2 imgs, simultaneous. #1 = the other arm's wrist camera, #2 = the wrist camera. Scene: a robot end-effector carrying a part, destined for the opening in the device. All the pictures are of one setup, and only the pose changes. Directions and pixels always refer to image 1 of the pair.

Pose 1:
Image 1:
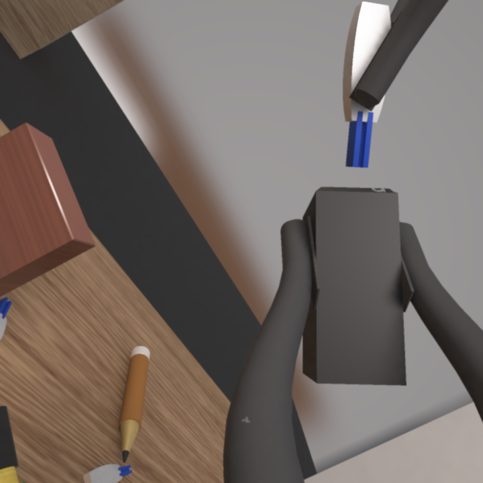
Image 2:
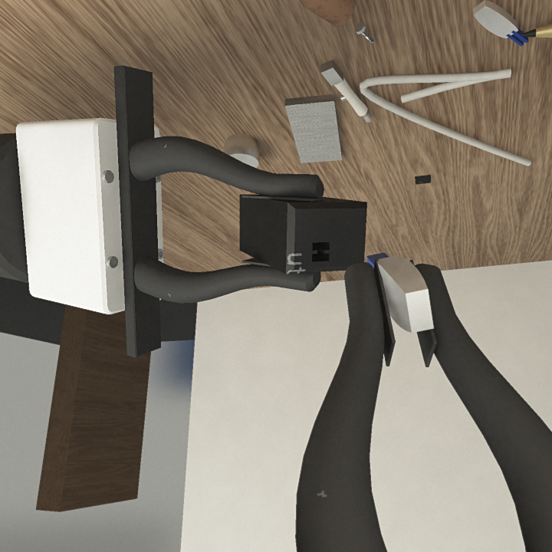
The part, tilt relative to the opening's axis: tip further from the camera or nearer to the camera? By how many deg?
Further, 21°
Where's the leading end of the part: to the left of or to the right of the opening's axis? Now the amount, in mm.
Left, 1 mm
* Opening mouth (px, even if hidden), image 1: [362, 197]
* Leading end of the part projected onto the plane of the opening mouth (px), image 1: [357, 208]

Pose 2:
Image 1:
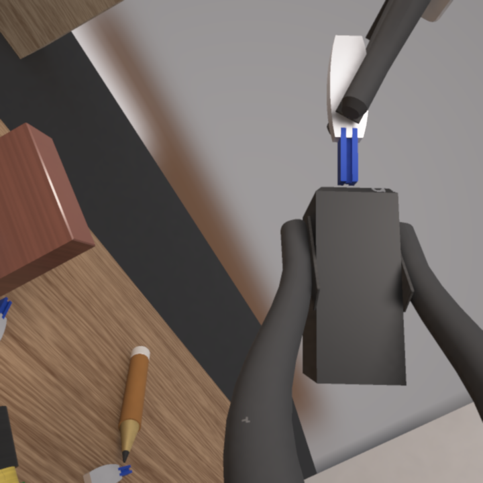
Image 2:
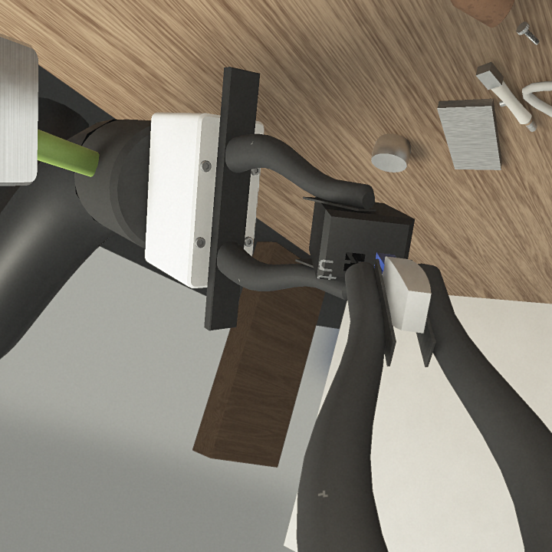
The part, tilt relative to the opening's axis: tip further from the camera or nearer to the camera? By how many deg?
Further, 3°
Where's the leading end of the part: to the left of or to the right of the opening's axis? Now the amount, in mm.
Left, 4 mm
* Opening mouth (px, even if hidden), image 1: [362, 197]
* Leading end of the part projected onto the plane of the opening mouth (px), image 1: [348, 204]
